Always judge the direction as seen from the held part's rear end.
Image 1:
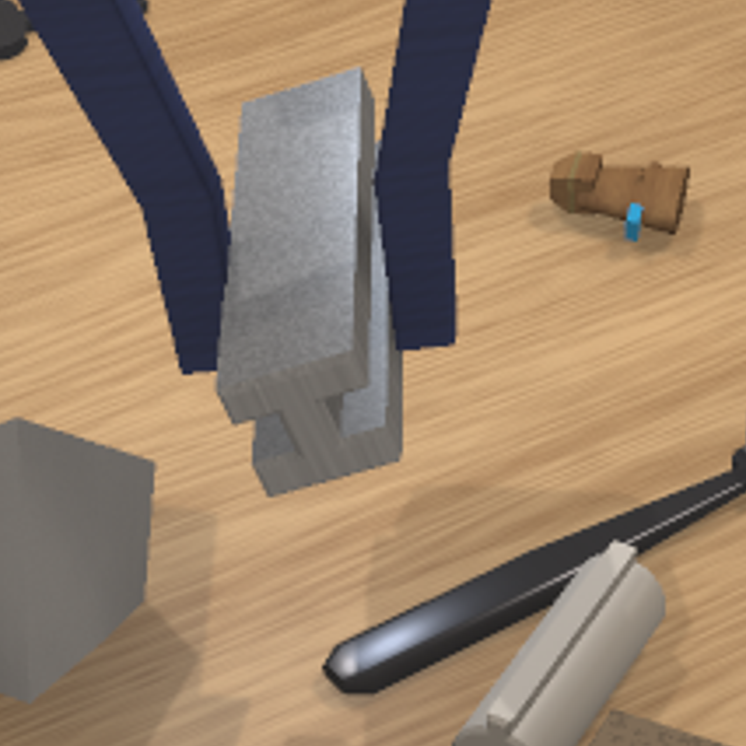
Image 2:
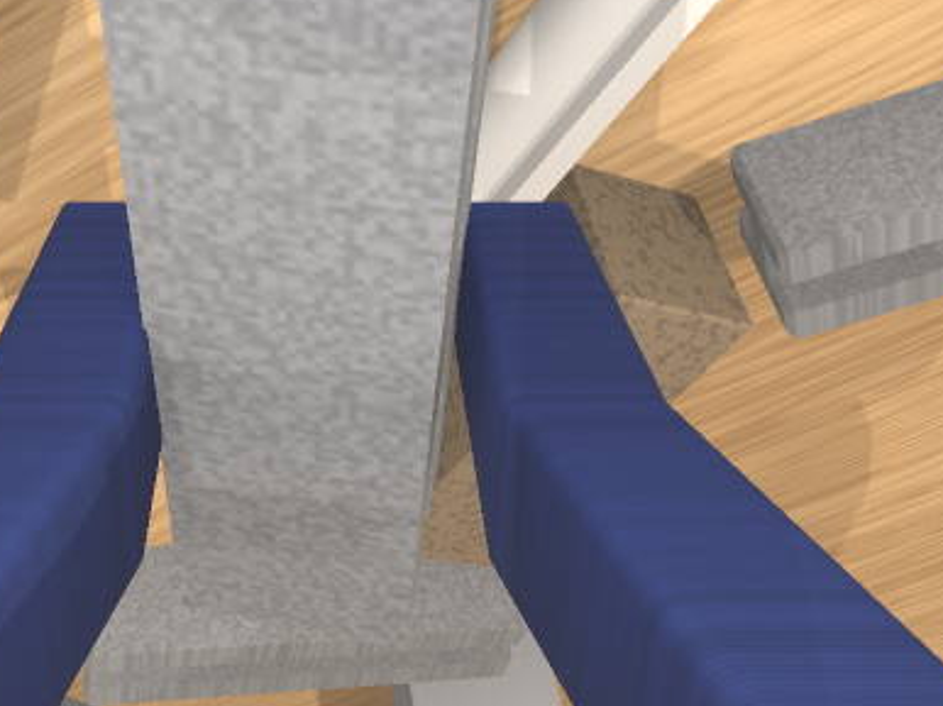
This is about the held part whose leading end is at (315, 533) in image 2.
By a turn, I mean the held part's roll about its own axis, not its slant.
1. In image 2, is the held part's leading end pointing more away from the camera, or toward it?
away
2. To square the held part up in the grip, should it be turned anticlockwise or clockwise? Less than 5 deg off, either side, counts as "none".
anticlockwise
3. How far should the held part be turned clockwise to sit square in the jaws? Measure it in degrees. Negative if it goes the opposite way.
-12
